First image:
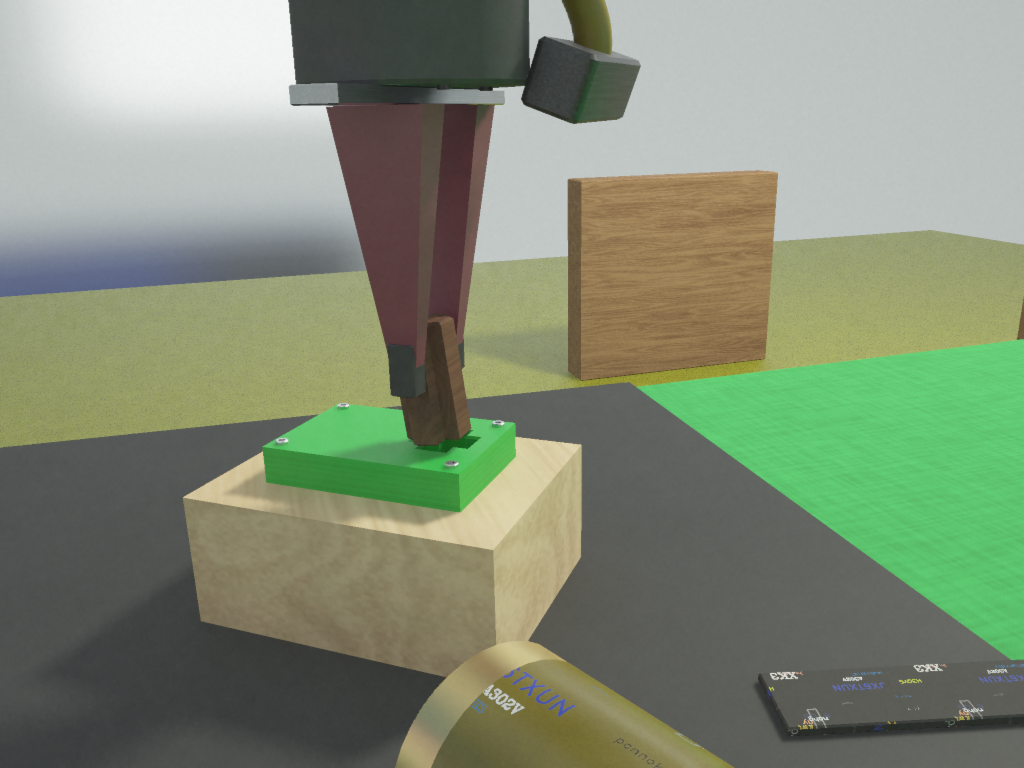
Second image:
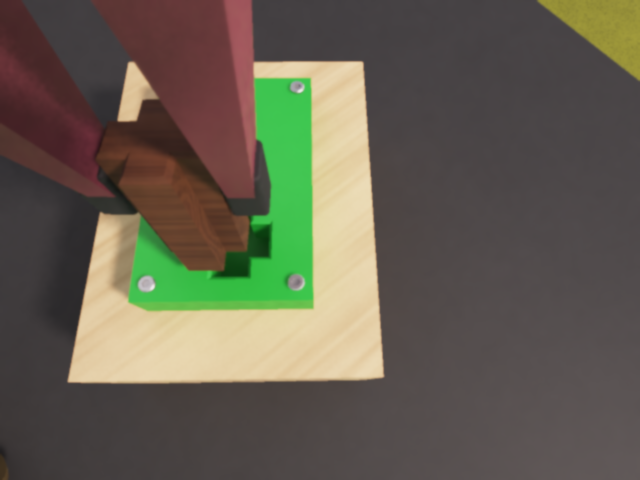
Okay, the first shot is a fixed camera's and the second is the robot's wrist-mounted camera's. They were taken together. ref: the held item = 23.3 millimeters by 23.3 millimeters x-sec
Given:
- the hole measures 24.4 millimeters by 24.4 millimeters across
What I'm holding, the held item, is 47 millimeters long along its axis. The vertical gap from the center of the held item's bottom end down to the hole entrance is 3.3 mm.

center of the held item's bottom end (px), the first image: x=439, y=436
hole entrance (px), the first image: x=444, y=439
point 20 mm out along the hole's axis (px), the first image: x=442, y=392
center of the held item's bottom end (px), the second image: x=211, y=238
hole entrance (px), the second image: x=231, y=239
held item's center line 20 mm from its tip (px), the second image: x=192, y=204
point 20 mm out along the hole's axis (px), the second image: x=217, y=215
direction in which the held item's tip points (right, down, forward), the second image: [0.02, 0.45, 0.89]
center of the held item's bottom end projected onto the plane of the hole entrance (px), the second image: x=214, y=241
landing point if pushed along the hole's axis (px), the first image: x=440, y=444
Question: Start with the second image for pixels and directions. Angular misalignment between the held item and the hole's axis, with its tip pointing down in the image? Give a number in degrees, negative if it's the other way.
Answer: 7
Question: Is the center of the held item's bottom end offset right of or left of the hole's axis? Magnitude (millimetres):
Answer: left, 5 mm
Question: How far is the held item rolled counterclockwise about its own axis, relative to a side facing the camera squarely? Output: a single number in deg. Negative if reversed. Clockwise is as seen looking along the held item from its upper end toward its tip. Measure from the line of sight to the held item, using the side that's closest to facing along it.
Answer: -33
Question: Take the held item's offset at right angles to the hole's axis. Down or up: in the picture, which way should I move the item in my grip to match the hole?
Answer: up
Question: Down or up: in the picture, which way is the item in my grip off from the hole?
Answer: down
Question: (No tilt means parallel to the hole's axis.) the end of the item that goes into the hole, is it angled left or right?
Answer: right
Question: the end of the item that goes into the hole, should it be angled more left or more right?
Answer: left
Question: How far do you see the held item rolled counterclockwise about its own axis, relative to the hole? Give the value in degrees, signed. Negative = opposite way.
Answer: -1
